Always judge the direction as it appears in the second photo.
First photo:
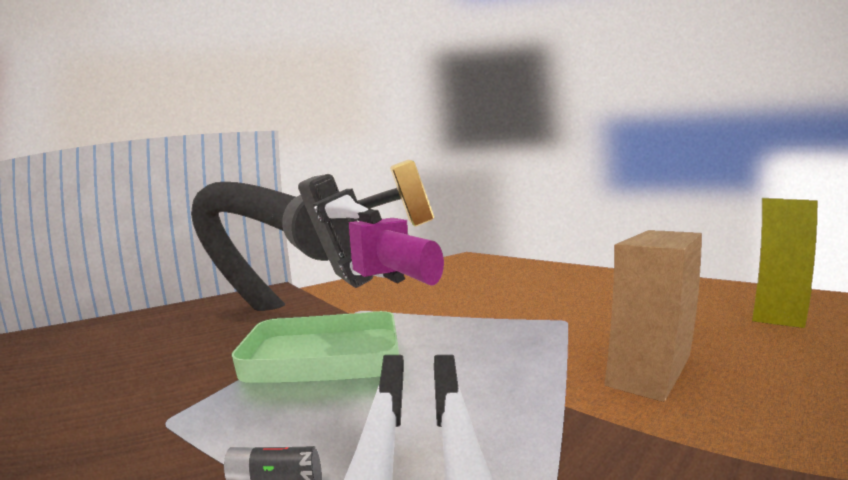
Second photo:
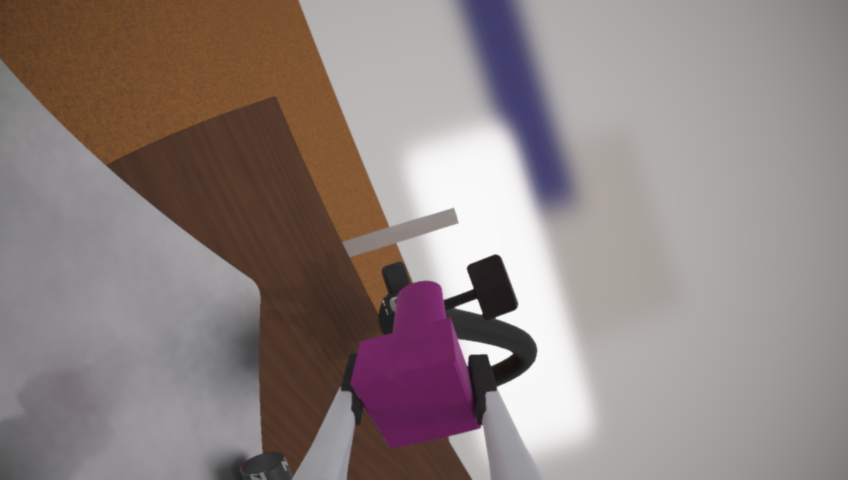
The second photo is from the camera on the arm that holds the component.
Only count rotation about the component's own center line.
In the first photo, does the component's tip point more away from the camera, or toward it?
Toward
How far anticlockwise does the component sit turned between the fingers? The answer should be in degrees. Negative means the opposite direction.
19
